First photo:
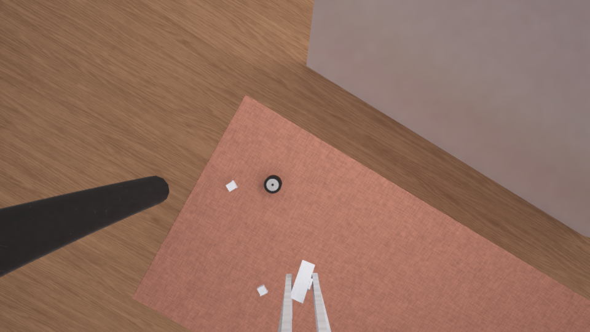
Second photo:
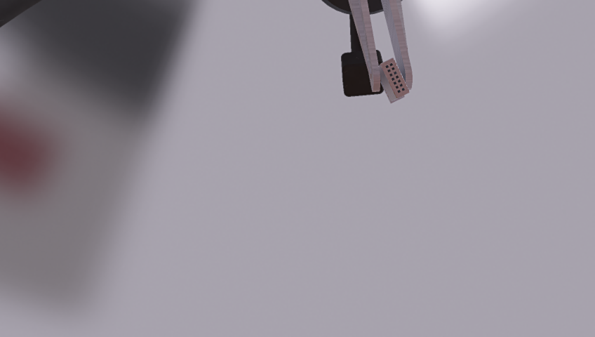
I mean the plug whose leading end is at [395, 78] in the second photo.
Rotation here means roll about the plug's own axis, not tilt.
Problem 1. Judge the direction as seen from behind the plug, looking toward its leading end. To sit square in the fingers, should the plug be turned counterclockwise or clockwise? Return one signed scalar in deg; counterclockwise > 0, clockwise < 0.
23

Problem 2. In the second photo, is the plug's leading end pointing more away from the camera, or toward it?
toward

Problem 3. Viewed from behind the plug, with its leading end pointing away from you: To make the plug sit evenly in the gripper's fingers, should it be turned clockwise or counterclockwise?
counterclockwise
